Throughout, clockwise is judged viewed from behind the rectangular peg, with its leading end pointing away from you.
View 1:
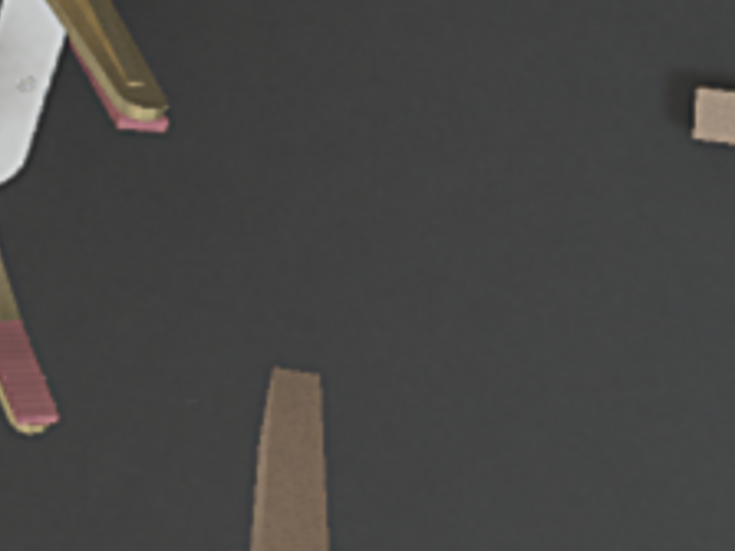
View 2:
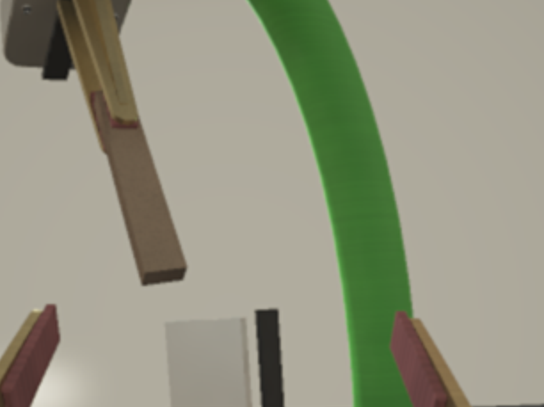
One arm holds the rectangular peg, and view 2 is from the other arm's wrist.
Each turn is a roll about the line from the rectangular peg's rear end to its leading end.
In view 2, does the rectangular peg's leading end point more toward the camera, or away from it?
Toward

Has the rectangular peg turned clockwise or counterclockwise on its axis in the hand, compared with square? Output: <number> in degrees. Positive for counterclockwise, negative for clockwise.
-9

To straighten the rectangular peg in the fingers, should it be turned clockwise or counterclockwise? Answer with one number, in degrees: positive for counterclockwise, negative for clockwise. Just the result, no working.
9
